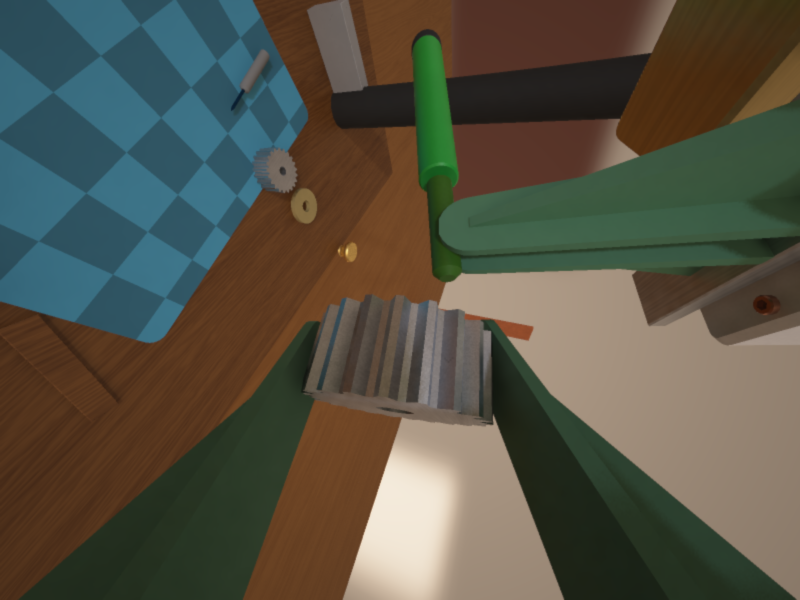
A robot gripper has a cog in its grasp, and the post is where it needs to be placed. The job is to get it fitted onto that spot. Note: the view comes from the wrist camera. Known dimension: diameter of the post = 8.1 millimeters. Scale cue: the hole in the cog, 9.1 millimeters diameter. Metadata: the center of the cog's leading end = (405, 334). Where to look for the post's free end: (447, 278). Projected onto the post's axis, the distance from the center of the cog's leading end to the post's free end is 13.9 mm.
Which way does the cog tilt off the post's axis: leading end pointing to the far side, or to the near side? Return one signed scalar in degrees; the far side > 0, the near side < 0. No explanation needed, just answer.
+5

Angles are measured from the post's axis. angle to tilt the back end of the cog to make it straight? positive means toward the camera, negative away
-5°

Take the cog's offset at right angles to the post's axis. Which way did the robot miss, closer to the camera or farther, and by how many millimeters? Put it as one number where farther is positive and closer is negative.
+3.9 mm

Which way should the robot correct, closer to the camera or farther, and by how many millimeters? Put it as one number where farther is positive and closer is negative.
-3.9 mm

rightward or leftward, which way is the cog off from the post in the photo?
leftward

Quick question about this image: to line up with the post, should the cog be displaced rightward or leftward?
It should be displaced rightward.

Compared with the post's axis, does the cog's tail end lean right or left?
Left

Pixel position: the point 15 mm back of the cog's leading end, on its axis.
(397, 392)

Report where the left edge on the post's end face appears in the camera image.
(439, 279)

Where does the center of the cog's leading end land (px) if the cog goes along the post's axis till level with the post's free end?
(404, 287)

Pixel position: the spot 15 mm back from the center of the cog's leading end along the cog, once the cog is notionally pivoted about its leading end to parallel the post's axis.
(406, 394)

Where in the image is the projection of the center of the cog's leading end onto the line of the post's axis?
(452, 328)
